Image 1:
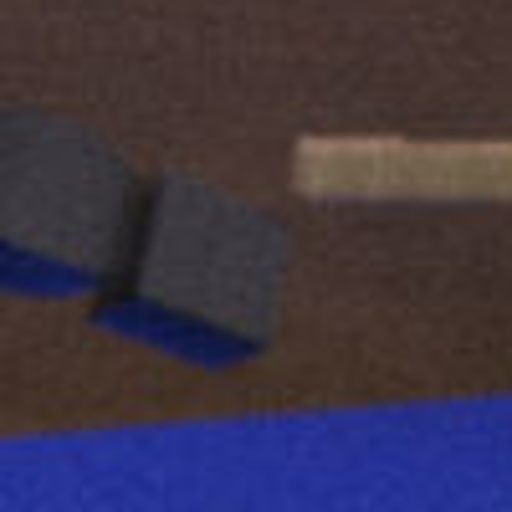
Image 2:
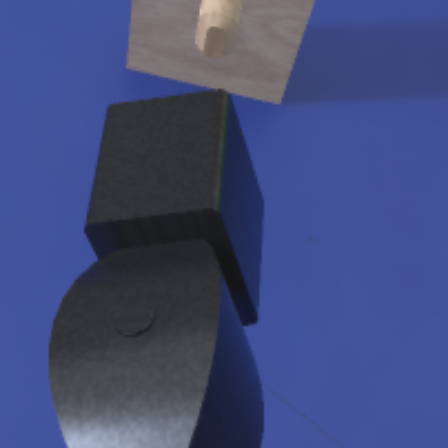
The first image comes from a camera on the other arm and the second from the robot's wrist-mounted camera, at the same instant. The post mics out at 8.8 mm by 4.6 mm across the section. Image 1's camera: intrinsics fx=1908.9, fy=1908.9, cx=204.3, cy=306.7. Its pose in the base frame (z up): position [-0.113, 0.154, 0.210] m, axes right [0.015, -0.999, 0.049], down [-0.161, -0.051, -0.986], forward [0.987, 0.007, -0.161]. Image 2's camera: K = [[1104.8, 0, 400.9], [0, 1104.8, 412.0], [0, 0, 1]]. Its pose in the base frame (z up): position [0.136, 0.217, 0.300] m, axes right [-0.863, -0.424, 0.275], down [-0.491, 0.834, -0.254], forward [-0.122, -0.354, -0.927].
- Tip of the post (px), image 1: [297, 170]
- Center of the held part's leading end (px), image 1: [255, 298]
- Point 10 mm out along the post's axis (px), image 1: [232, 169]
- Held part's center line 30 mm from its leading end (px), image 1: [72, 223]
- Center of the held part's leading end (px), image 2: [189, 157]
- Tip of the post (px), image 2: [214, 43]
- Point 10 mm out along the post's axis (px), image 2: [202, 118]
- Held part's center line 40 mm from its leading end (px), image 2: [161, 399]
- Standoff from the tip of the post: 5.3 mm
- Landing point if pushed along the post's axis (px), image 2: [195, 121]
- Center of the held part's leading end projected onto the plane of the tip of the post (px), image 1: [289, 298]
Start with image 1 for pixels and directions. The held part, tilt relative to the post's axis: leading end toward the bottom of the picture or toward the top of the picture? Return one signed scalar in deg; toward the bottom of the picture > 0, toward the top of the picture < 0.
21
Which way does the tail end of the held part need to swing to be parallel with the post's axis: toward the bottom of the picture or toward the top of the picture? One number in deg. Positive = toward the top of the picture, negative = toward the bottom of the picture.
-21
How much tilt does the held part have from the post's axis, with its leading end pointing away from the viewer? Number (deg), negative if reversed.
5
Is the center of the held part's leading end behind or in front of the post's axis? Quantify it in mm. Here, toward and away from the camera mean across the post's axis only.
Behind, 2.8 mm
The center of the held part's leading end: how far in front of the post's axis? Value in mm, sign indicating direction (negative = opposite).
-2.8
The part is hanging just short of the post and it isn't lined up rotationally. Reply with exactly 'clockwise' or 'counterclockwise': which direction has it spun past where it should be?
counterclockwise
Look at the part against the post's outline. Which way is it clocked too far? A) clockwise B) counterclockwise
B
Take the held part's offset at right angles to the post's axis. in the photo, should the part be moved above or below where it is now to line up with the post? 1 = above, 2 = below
1
